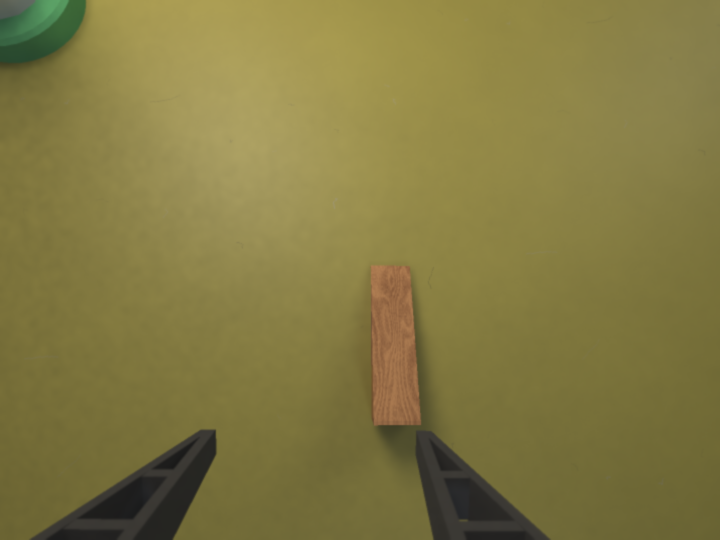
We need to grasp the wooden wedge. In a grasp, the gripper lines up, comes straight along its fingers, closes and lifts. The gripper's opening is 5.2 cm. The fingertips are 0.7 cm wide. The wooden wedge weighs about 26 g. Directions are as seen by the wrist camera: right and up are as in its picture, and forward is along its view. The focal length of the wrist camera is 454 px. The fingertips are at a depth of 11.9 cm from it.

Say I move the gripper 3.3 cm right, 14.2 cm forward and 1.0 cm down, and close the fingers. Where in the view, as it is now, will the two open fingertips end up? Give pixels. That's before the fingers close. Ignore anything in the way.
[351, 366] and [442, 367]

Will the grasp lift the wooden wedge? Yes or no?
Yes

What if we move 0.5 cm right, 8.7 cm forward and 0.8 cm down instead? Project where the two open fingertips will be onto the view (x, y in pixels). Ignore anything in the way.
[288, 387] and [403, 388]

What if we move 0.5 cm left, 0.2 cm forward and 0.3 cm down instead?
[199, 450] and [396, 451]

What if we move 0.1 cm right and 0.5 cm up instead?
[220, 423] and [419, 424]

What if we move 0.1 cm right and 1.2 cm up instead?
[221, 393] and [421, 395]
